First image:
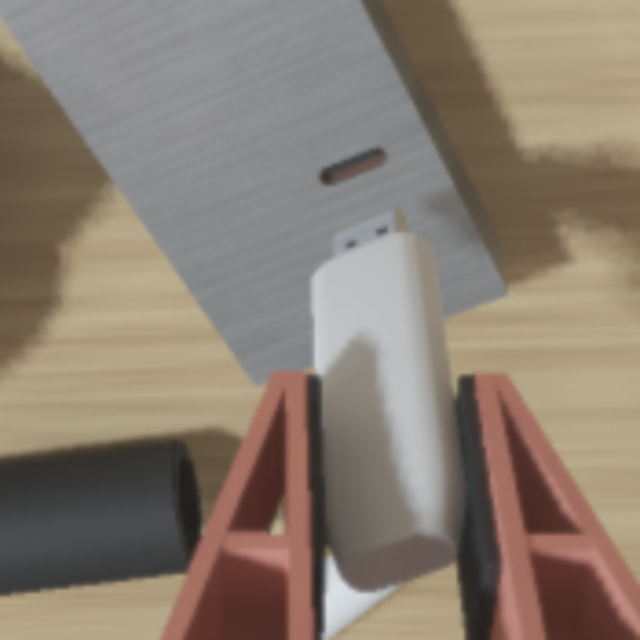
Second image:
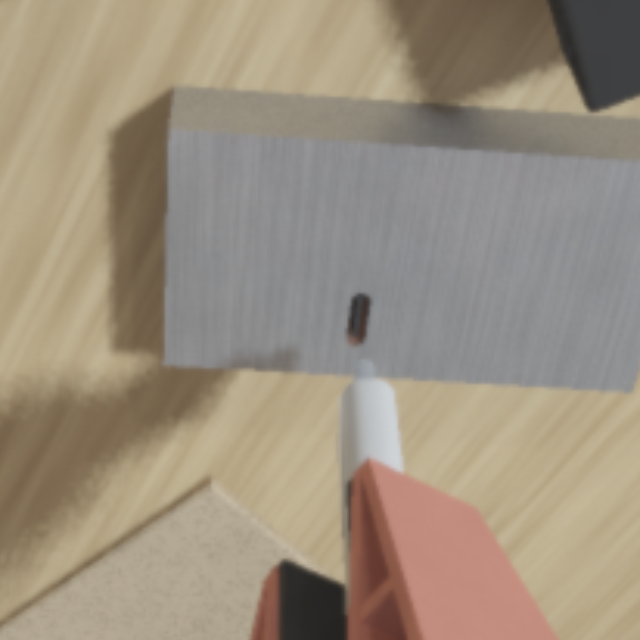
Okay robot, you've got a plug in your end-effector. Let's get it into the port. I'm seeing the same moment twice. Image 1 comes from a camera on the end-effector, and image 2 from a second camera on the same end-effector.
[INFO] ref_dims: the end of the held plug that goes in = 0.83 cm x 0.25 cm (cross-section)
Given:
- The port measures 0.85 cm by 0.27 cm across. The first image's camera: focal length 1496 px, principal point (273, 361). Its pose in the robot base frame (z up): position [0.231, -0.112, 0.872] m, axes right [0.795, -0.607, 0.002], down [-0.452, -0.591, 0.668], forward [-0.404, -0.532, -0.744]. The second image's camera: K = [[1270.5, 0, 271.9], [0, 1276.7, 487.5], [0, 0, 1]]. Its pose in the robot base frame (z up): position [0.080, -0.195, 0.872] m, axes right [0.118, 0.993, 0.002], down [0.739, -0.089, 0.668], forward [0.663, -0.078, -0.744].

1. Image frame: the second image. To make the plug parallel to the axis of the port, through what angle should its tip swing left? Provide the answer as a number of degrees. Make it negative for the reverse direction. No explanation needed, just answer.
0
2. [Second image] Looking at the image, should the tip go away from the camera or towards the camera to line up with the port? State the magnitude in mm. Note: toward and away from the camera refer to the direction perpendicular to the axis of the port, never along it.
Towards, 1.4 mm
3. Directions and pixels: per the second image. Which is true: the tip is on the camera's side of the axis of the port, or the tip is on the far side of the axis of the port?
Far side
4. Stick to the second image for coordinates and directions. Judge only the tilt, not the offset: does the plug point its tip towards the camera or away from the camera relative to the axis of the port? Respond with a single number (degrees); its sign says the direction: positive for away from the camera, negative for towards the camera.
0
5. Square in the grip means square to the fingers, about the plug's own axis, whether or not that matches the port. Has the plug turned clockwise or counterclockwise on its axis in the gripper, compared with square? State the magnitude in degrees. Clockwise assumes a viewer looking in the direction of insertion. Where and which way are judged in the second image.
Counterclockwise, 29°
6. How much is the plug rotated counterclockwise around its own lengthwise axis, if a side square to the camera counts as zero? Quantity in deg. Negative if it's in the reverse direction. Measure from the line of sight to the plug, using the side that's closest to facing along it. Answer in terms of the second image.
-8
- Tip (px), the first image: (369, 227)
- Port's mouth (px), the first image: (353, 167)
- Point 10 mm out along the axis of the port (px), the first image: (357, 218)
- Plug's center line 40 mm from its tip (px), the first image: (392, 497)
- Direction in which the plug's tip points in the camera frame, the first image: [0.00, -0.67, 0.74]
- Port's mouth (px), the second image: (358, 320)
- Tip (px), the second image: (361, 384)
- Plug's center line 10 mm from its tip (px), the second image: (366, 434)
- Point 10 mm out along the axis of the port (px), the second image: (362, 364)
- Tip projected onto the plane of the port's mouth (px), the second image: (356, 328)
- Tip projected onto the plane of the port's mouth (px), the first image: (364, 162)
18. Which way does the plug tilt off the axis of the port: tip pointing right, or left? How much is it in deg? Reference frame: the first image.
0°
